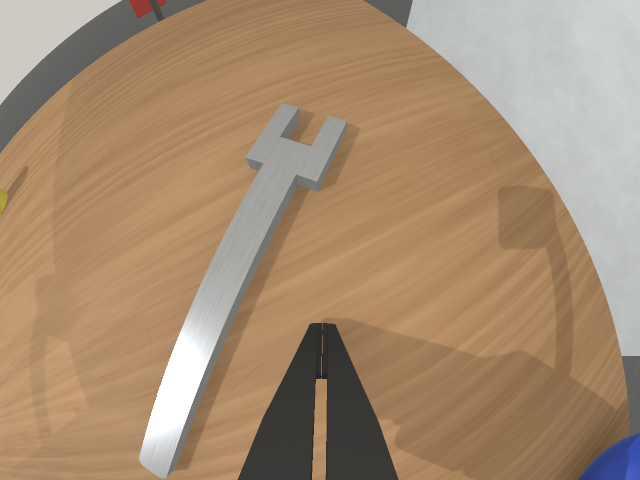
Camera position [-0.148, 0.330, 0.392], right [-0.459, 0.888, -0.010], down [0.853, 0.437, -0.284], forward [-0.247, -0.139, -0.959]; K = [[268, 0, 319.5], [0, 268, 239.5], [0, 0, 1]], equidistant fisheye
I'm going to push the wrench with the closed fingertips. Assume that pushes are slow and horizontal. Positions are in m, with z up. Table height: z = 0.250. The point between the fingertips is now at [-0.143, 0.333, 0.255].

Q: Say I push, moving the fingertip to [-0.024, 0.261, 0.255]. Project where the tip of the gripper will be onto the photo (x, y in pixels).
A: [133, 422]

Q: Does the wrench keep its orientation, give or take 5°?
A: No.

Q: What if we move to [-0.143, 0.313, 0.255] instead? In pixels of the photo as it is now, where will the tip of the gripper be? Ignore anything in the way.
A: [288, 308]
